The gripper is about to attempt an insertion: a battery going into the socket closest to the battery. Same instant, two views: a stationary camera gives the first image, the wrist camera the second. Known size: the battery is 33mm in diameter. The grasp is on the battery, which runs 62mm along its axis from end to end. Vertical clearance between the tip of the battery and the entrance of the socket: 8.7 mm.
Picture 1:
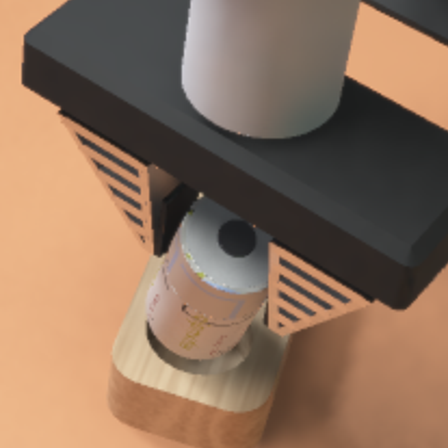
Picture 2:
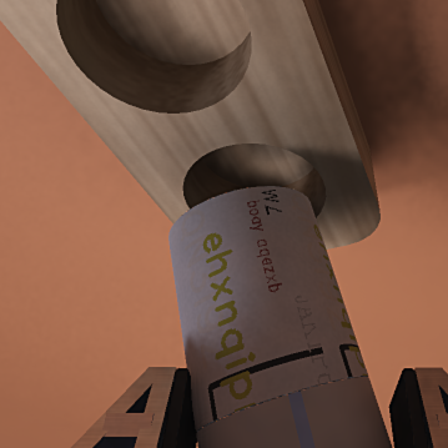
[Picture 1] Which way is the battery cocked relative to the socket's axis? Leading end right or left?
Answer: Left

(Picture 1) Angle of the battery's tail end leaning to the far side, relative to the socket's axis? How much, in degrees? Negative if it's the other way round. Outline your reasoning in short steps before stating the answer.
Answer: Leading end at (196, 310)
50 mm back along its center line: (228, 253)
If it were straight, that would be at (214, 201)
The difference has a component of 40.6 px to the near side
At about 2.45 px/mm, that's 40.6 / 2.45 = 16.6 mm
Its tail end leans asin(16.6 / 50) = 19° that way, so its leading end points to the far side
Answer: -19
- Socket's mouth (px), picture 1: (199, 331)
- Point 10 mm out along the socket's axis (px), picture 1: (202, 311)
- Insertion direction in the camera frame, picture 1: [-0.06, 0.77, 0.64]
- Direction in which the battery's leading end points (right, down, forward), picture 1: [-0.13, 0.49, 0.86]
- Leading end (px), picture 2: (242, 223)
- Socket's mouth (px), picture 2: (254, 196)
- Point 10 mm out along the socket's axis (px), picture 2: (251, 229)
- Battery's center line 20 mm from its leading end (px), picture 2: (262, 309)
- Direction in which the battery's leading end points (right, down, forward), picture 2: [-0.27, -0.80, 0.53]
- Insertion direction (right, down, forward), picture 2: [0.00, -0.68, 0.74]
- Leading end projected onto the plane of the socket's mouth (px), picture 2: (245, 195)
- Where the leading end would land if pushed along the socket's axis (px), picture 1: (193, 327)
